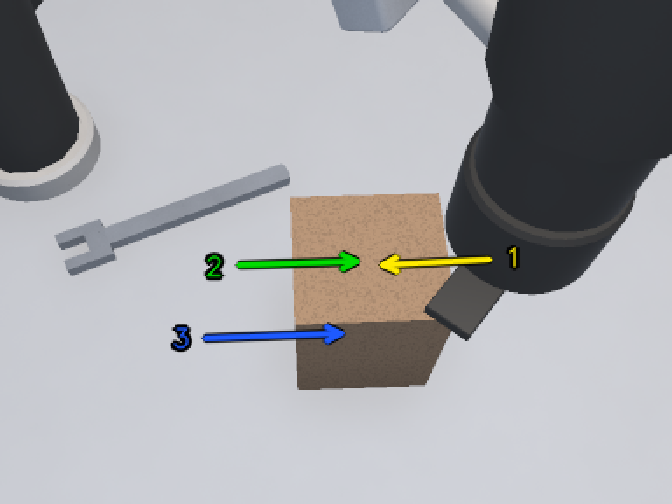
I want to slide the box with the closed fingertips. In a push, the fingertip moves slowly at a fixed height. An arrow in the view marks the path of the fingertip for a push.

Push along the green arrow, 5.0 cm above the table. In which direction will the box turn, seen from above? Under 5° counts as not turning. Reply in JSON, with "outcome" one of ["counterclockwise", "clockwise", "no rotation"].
{"outcome": "clockwise"}
